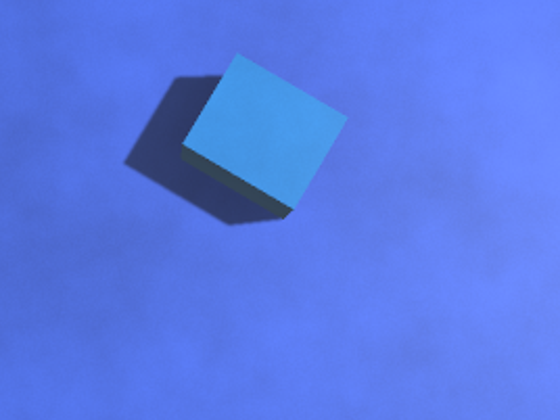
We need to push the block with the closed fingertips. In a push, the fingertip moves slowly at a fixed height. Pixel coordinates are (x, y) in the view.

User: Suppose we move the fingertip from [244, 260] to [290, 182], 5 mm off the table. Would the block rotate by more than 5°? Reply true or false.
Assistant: true
